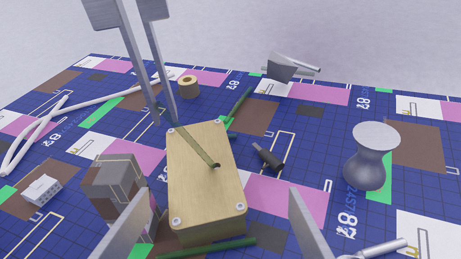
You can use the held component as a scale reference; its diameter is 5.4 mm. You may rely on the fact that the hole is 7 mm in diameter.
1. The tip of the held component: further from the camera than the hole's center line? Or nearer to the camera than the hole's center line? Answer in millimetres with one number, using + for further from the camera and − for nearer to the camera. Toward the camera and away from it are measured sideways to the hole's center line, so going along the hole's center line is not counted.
+0.6

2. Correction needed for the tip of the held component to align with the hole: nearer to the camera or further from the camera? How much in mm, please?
0.6 mm nearer

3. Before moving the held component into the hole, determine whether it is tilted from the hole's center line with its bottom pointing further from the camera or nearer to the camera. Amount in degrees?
0°

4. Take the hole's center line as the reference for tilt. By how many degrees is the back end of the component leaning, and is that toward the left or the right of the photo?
21°, toward the left.

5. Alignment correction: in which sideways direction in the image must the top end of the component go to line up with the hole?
Right
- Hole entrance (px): (216, 165)
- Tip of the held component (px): (212, 165)
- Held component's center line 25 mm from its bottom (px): (196, 147)
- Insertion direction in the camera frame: [0.10, 0.75, 0.65]
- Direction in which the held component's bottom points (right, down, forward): [0.45, 0.62, 0.64]
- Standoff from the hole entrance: 1.1 mm
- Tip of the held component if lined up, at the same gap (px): (216, 164)
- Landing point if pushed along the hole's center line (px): (212, 166)
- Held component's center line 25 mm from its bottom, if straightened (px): (207, 143)
